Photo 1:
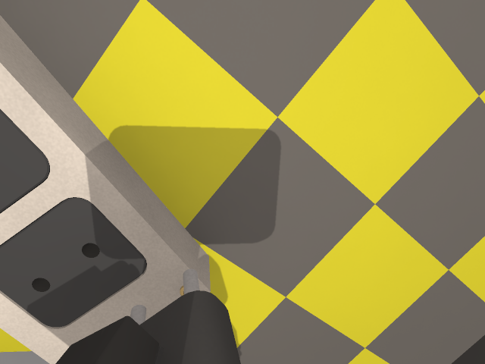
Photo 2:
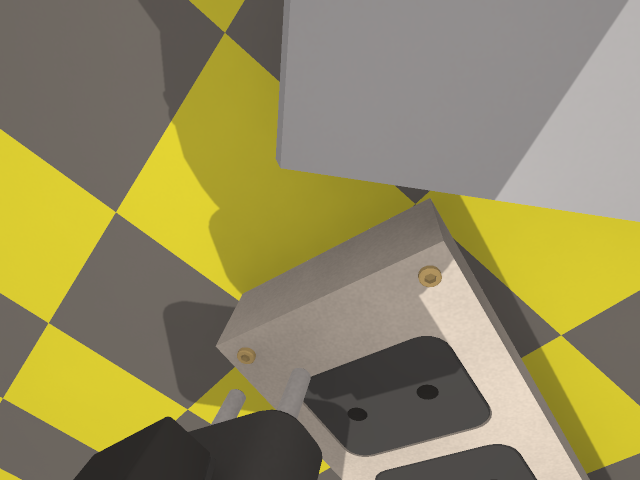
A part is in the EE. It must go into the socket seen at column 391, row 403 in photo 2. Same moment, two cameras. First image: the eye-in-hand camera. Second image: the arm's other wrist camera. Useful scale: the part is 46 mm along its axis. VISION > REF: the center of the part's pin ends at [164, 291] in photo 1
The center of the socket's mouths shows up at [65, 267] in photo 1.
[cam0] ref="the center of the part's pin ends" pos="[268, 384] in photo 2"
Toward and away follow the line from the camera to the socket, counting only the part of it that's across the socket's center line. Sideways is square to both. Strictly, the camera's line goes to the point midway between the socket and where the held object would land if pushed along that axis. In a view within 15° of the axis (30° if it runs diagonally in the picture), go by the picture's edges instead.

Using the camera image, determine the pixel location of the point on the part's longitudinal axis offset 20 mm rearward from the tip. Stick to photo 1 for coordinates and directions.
[163, 349]
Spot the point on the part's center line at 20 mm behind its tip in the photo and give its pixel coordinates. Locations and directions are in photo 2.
[231, 466]
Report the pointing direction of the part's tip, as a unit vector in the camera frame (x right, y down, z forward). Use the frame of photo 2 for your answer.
[0.23, -0.42, 0.88]
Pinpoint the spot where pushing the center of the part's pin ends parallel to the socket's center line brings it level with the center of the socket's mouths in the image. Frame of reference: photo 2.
[273, 368]
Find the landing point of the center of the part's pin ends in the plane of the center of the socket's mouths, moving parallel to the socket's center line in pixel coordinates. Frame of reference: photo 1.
[166, 281]
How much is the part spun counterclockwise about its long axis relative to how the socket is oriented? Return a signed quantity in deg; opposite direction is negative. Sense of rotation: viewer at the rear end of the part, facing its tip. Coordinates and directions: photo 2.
-1
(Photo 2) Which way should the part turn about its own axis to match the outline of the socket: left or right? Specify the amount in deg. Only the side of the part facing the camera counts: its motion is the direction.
left, 1°
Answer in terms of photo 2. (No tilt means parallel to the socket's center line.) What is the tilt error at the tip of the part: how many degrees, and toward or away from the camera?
2° away from the camera
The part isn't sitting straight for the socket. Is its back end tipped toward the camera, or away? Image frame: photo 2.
Toward
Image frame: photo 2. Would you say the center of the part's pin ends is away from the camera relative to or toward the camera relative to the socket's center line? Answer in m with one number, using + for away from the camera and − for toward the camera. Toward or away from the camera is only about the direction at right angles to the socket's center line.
-0.0056
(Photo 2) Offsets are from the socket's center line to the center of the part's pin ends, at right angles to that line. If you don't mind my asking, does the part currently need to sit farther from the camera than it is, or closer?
farther
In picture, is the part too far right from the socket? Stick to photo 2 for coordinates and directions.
No
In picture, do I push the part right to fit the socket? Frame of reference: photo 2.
Yes
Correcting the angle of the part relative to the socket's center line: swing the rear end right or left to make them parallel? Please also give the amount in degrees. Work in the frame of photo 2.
right, 6°
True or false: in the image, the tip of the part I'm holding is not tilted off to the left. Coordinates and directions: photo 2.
True
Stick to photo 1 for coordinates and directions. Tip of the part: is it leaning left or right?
Left.
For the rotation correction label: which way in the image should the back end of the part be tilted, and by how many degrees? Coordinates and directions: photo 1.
Left, 6°
